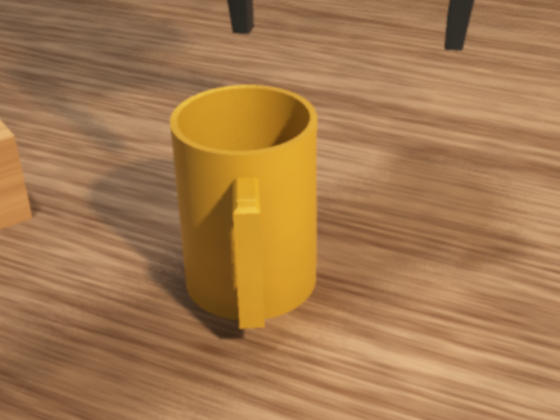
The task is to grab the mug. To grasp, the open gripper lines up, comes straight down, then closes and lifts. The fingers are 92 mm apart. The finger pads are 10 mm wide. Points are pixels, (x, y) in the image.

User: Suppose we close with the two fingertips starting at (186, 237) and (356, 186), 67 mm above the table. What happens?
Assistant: It's held firmly, and lifts cleanly.
